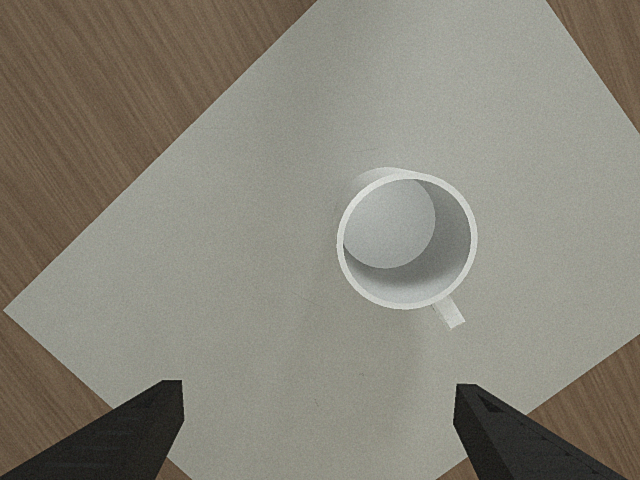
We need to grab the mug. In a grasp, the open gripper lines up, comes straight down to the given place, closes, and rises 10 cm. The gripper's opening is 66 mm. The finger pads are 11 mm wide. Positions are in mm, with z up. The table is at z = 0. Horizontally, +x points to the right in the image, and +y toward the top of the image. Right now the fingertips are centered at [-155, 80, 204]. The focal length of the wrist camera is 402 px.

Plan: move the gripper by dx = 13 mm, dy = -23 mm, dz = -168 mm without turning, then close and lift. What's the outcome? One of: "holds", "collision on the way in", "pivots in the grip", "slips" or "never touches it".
collision on the way in

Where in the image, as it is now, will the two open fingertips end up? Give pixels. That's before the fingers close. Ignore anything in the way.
[290, 279] and [389, 280]
